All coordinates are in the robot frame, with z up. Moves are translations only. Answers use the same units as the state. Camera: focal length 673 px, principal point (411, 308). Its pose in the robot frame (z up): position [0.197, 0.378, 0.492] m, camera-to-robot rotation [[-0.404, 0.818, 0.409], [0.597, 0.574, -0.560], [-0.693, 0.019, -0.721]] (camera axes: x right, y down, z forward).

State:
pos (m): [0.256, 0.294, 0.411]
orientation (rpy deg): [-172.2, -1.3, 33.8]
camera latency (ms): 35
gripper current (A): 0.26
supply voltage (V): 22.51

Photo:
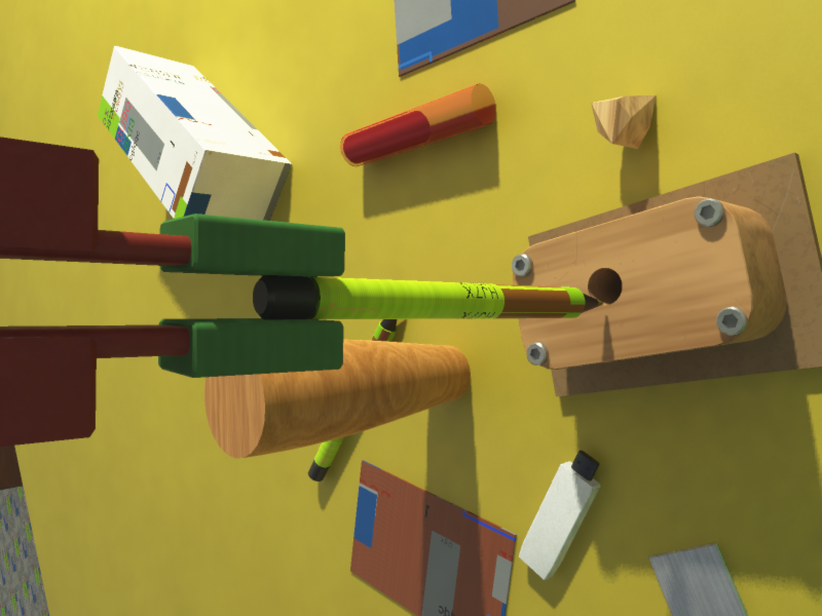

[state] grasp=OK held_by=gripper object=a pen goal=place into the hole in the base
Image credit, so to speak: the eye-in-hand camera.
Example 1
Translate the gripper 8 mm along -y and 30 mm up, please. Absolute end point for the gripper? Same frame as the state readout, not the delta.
[0.256, 0.286, 0.441]

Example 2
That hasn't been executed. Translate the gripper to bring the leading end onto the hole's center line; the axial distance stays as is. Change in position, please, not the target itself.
[-0.004, -0.003, 0.000]
